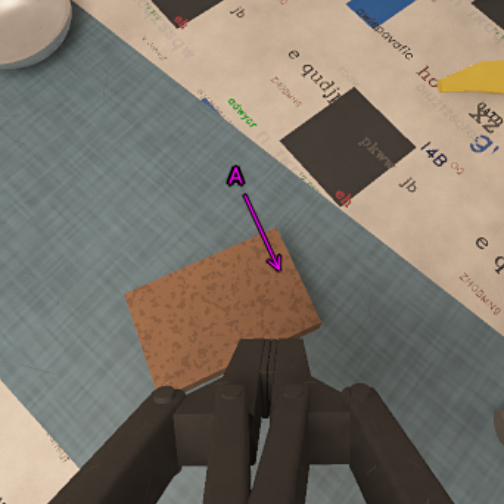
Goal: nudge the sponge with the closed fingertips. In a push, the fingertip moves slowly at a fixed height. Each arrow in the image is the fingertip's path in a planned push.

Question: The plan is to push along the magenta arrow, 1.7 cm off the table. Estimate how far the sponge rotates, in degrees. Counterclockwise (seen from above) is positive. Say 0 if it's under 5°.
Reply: -29
